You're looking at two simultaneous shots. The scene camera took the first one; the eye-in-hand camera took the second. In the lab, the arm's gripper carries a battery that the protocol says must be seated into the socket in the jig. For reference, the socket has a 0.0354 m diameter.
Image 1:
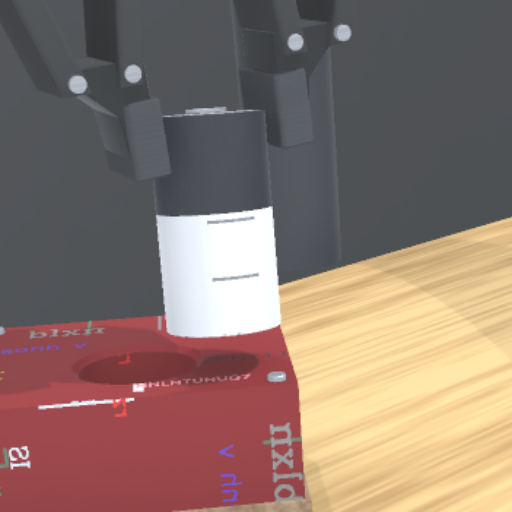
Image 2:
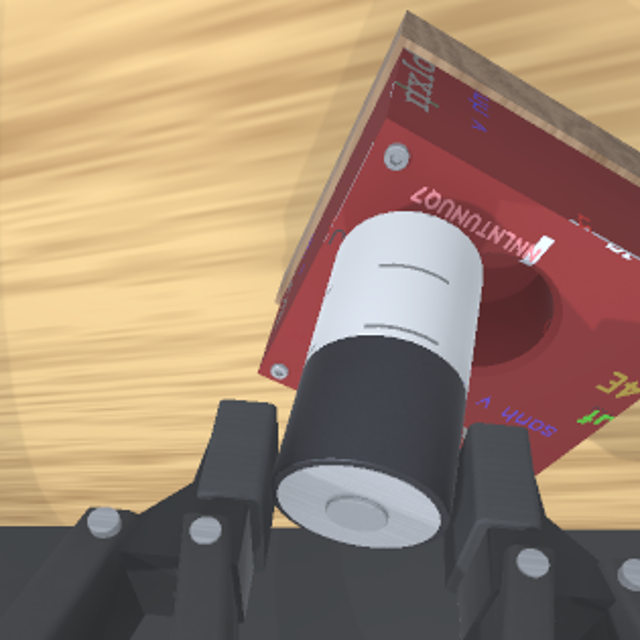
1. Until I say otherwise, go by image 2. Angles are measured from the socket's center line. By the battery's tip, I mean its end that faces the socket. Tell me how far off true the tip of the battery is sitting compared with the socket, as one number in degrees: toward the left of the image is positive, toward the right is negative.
-3°

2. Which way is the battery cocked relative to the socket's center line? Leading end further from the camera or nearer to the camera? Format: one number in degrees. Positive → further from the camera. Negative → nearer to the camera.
-6

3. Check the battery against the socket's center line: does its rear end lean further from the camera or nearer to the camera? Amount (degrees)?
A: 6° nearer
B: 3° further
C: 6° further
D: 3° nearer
C

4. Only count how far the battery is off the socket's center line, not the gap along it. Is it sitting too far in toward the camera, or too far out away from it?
Too far in toward the camera

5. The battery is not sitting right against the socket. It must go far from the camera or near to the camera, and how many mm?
Far from the camera, by 21 mm.
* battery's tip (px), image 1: (224, 327)
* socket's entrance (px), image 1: (137, 363)
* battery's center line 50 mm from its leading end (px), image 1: (209, 152)
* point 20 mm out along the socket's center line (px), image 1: (131, 297)
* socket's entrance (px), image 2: (480, 320)
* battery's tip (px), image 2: (407, 274)
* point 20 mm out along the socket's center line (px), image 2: (478, 375)
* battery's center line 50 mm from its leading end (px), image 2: (368, 460)
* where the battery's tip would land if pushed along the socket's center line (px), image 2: (412, 244)
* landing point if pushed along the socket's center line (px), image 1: (227, 365)

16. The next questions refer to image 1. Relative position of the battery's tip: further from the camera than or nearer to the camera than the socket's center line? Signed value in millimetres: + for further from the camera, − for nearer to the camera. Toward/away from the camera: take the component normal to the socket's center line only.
-10

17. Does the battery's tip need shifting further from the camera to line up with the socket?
yes
